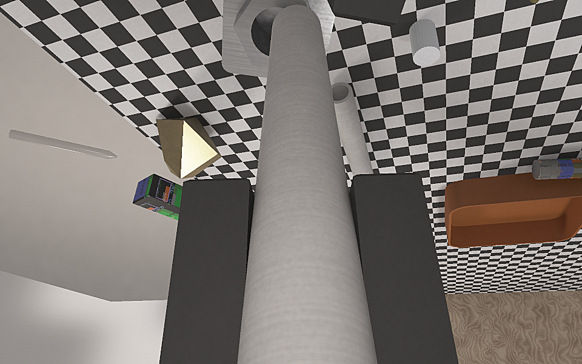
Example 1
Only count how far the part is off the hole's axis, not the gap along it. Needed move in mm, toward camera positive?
-1.5 mm

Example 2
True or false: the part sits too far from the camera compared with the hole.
False

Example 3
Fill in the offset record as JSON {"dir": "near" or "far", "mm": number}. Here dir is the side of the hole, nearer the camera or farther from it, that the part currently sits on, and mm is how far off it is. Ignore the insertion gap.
{"dir": "near", "mm": 1.5}

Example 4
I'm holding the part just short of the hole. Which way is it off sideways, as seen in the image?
Right.

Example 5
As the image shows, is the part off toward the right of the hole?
Yes

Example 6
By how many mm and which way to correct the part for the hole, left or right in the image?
8.0 mm left

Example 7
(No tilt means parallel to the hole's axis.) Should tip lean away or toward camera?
toward

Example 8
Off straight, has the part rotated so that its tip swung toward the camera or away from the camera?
Away from the camera
